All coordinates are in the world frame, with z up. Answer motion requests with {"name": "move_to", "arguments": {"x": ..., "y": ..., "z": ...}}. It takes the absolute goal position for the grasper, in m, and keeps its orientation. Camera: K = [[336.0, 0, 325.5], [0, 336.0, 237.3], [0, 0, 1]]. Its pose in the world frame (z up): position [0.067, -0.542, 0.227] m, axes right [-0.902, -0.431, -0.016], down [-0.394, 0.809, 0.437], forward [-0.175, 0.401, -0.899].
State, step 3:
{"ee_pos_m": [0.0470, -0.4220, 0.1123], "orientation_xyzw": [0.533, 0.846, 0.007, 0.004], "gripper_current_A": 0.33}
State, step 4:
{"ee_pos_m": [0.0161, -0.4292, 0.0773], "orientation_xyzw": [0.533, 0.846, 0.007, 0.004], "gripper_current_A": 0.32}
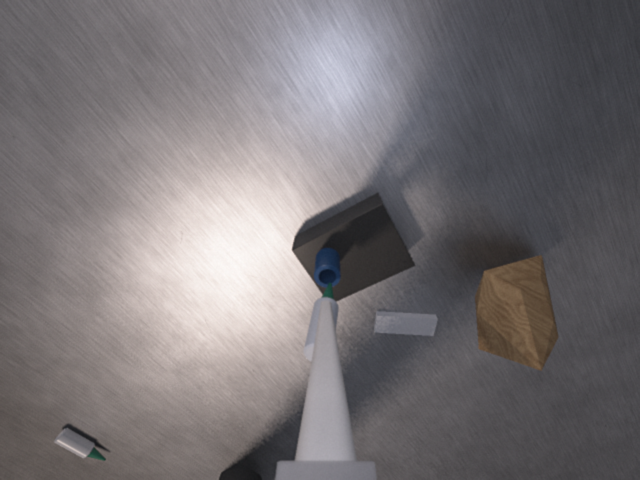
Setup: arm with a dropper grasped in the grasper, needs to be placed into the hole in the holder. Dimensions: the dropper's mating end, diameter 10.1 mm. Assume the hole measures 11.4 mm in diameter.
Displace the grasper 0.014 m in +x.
{"name": "move_to", "arguments": {"x": 0.0301, "y": -0.4292, "z": 0.0773}}

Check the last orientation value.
[0.533, 0.846, 0.007, 0.004]

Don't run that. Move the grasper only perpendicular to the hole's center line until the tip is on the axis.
{"name": "move_to", "arguments": {"x": 0.0196, "y": -0.4322, "z": 0.0773}}
